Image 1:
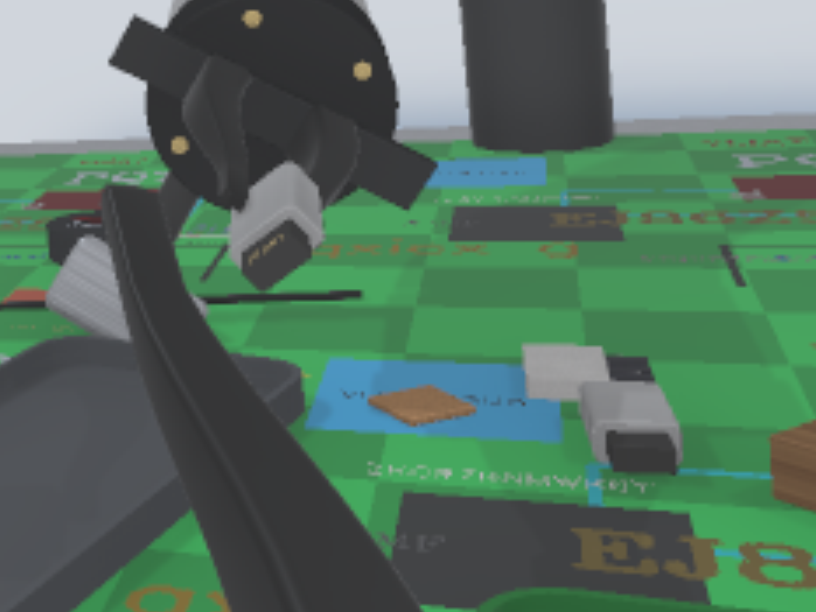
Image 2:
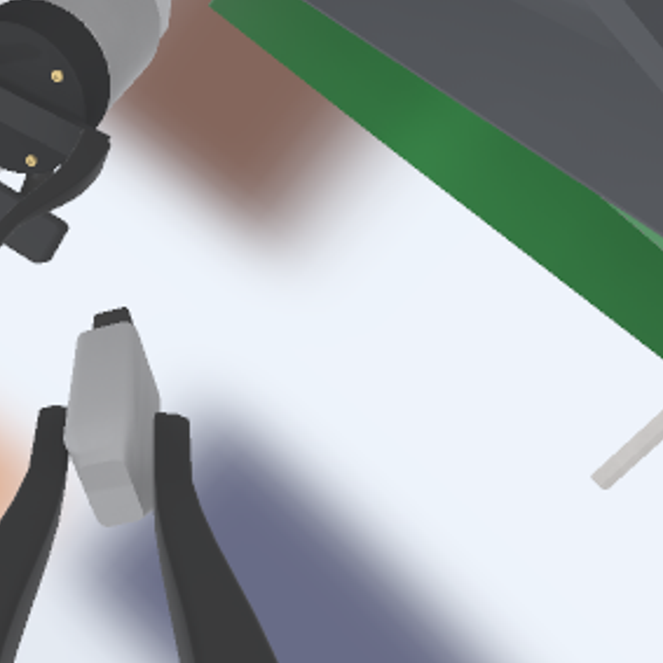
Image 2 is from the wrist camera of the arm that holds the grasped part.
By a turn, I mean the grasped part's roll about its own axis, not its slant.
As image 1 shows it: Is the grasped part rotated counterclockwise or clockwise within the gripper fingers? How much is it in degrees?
Clockwise, 20 degrees
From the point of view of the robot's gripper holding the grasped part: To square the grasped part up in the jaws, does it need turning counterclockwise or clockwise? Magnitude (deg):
Clockwise, 20 degrees
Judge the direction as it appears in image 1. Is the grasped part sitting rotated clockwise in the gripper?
Yes
